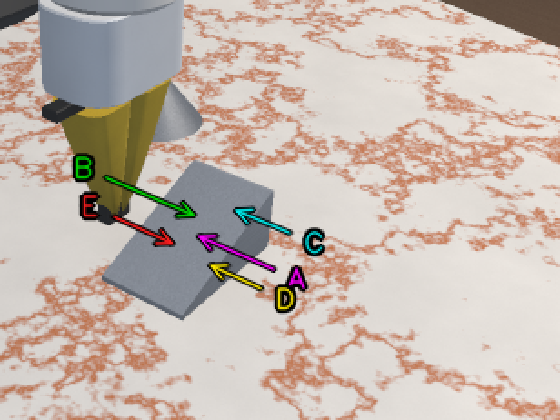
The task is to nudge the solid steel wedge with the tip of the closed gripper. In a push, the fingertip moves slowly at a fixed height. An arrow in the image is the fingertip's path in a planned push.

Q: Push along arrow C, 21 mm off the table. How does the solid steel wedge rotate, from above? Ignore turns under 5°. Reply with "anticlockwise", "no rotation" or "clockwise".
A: anticlockwise
